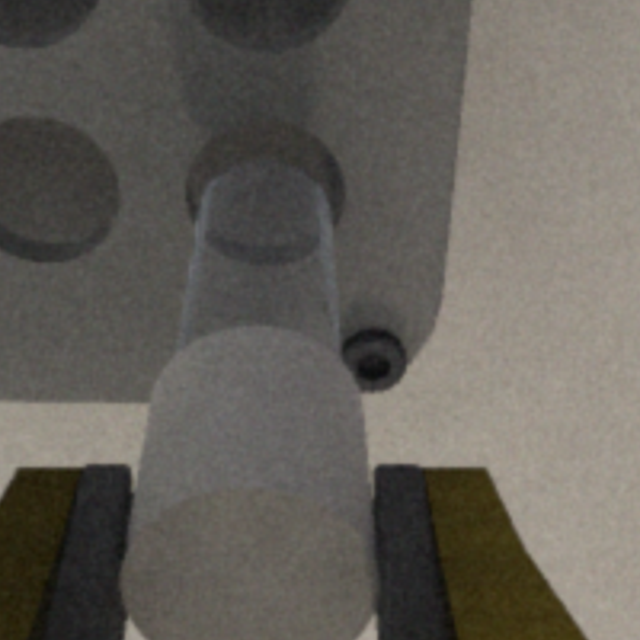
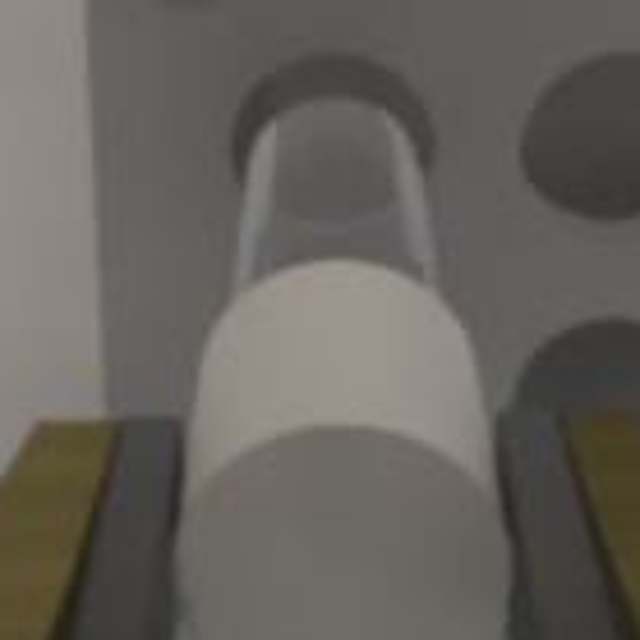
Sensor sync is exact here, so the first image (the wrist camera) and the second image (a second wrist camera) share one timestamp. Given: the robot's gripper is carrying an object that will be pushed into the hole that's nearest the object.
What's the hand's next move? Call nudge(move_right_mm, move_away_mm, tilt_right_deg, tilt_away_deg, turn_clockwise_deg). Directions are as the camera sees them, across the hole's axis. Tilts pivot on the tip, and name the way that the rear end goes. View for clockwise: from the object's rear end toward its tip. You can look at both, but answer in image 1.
nudge(0.0, 0.0, 0, 0, 0)
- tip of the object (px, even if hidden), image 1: (264,216)
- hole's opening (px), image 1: (265,195)
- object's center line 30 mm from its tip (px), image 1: (255,461)
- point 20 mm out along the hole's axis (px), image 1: (260,328)
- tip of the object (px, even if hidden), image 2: (333,172)
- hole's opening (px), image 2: (333,150)
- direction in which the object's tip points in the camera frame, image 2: [0.00, -0.30, 0.95]
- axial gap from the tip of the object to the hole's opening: 3.6 mm
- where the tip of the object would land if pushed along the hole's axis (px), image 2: (333,150)
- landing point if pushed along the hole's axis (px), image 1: (265,195)
